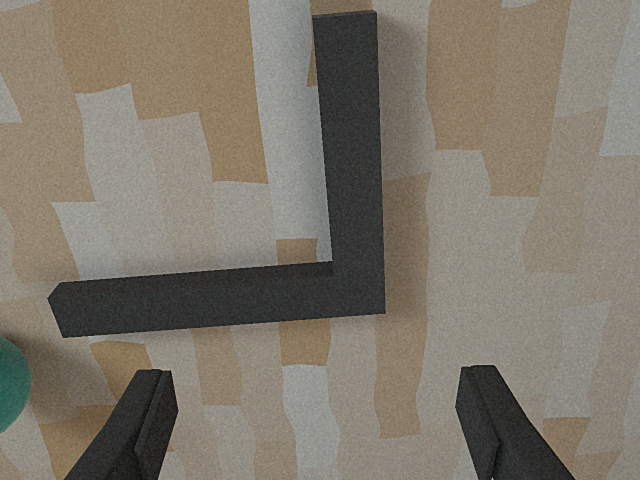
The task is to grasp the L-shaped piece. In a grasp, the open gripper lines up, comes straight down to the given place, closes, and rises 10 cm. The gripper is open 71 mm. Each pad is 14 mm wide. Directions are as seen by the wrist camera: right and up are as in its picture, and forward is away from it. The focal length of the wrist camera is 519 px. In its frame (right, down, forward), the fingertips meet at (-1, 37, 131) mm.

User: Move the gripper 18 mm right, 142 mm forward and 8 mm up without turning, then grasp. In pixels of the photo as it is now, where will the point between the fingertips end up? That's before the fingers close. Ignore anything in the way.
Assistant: (353, 296)

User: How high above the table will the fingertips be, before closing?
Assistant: 5 mm

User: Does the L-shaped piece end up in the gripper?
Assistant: No.
